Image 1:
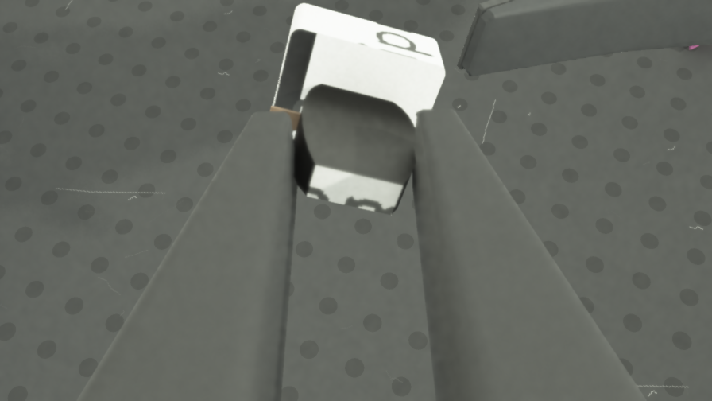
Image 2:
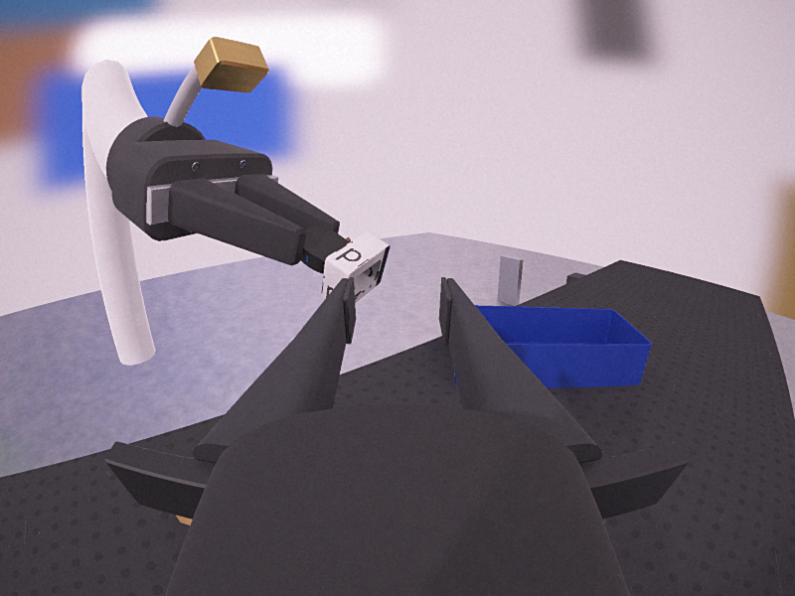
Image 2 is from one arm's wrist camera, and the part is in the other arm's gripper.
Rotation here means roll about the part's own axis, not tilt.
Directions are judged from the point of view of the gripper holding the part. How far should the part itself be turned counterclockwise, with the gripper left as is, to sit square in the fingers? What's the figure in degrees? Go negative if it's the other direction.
+17
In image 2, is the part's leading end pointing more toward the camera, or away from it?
Toward
